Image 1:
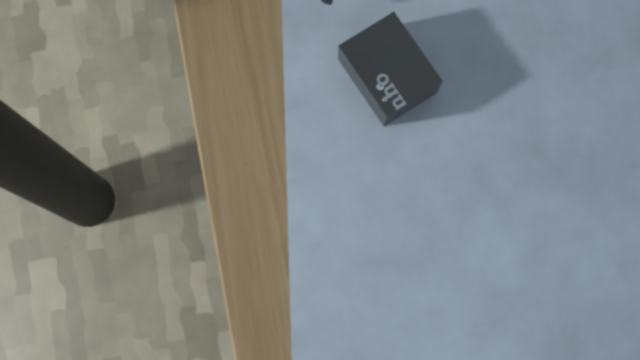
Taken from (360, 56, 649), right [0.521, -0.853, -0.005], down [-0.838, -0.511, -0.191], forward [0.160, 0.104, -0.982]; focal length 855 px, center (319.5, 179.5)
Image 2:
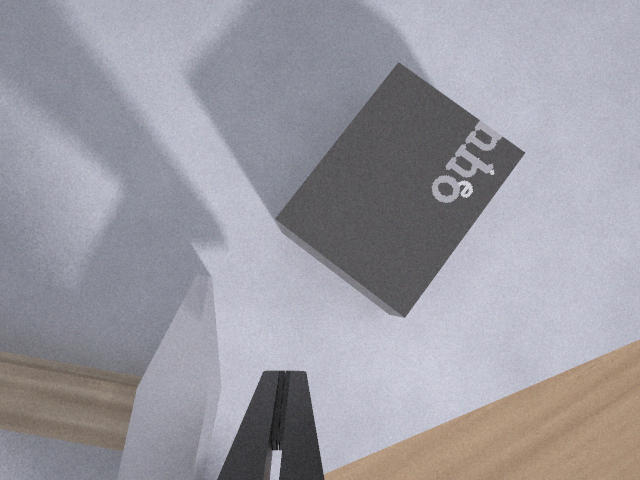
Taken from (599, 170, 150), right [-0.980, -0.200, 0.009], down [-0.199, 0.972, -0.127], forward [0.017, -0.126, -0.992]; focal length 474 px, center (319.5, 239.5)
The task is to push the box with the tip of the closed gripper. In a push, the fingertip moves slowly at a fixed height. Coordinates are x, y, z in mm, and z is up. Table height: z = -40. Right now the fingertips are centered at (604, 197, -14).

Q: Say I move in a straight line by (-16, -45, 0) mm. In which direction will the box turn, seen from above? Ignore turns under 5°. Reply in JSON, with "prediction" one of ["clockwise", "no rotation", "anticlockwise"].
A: {"prediction": "no rotation"}

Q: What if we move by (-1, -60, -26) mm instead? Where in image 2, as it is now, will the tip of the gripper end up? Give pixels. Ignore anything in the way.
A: (322, 217)

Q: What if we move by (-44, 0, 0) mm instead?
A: (415, 401)

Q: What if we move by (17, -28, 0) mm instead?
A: (254, 283)
